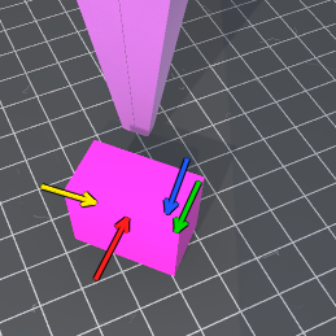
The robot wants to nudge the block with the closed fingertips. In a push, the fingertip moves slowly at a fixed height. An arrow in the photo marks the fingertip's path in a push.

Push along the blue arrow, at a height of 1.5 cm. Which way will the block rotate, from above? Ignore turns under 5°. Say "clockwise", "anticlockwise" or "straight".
clockwise
